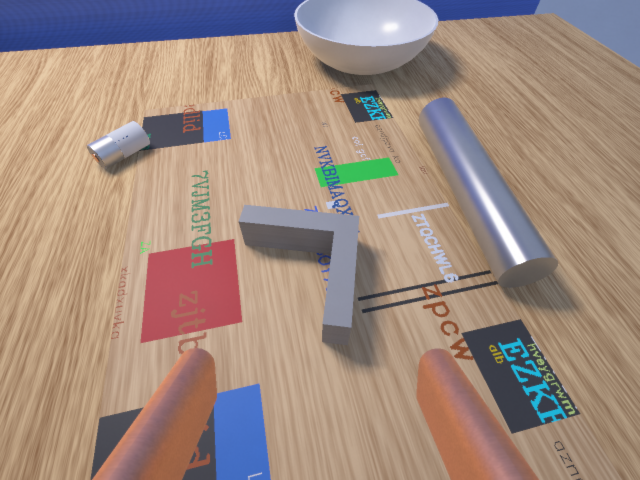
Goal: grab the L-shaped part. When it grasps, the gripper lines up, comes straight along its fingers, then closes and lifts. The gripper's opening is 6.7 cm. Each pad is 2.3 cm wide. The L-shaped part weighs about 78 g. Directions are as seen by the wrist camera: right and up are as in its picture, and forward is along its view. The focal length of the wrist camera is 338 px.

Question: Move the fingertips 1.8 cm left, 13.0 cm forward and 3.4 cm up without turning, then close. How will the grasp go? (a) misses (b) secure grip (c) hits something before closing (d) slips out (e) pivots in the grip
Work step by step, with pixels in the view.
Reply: Open fingertips: (246, 256) and (340, 257)
Their height above the table: 2.5 cm
Way in: a finger hits the L-shaped part at (350, 282).
Answer: c
